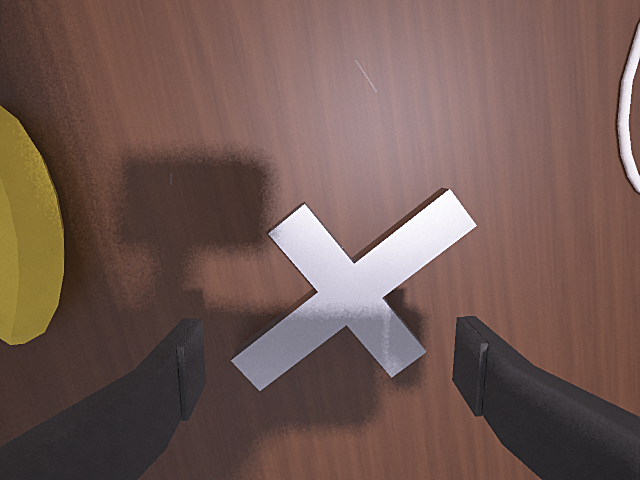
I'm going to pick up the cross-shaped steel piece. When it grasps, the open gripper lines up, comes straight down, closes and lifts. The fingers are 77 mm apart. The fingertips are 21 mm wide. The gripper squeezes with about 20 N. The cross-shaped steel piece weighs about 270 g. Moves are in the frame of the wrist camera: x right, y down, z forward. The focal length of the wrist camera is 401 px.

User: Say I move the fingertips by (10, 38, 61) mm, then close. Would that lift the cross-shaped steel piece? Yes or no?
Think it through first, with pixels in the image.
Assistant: Open fingertips: (263, 397) and (430, 395)
Their height above the table: 4 mm
Way in: a finger hits the cross-shaped steel piece at (259, 390).
Answer: No

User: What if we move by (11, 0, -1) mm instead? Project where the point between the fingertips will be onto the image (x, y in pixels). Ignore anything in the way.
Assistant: (365, 351)

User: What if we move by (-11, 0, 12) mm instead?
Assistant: (296, 340)
